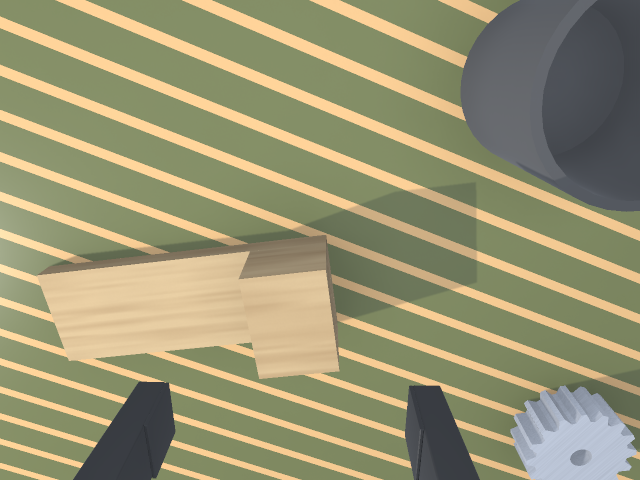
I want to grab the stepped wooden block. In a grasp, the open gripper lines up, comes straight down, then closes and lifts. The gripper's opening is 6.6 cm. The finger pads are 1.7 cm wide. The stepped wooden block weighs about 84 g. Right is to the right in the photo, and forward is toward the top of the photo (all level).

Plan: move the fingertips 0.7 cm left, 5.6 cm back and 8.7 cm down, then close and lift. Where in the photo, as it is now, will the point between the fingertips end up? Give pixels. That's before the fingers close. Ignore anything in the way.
[291, 377]

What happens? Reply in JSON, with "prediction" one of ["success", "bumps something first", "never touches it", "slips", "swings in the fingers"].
{"prediction": "never touches it"}
